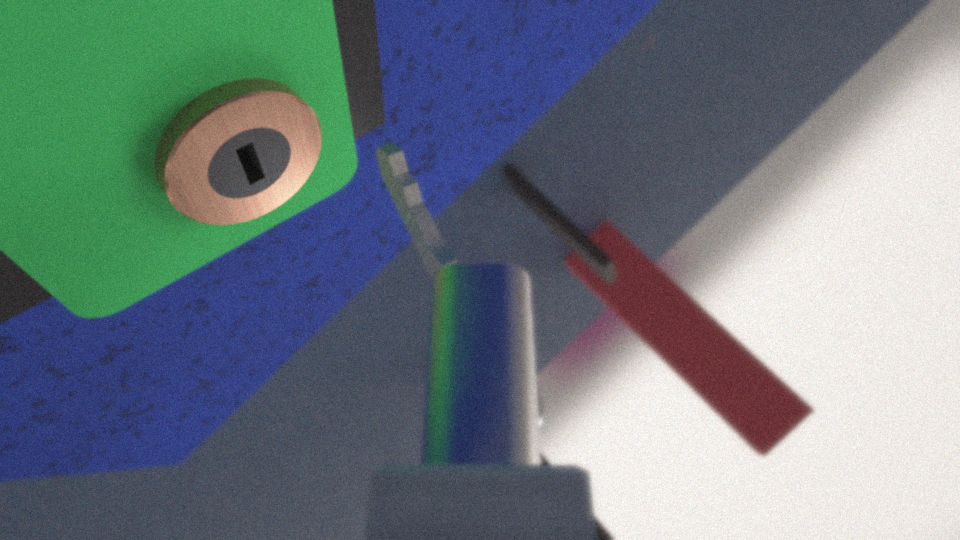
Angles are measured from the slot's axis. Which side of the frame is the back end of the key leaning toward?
Left
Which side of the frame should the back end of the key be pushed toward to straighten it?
Right
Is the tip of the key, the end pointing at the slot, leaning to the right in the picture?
Yes
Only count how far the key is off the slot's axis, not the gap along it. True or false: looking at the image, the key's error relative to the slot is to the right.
True
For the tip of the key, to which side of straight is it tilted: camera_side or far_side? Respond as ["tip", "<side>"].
["tip", "camera_side"]
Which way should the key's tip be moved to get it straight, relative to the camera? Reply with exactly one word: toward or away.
away
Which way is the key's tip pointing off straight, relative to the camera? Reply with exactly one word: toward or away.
toward
